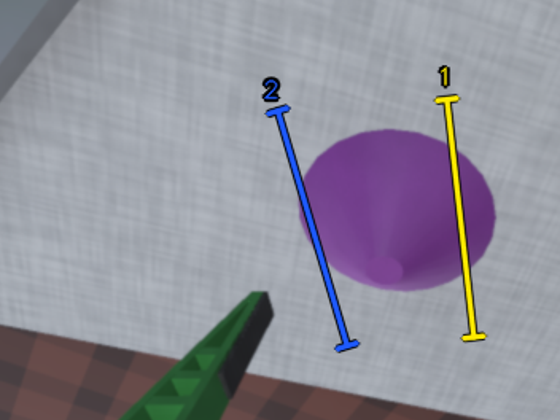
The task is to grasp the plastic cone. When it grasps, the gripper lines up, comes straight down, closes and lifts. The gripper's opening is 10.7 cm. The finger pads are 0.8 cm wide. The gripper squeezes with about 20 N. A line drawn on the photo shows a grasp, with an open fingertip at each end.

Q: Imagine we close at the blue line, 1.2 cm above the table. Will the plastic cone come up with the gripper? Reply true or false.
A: false
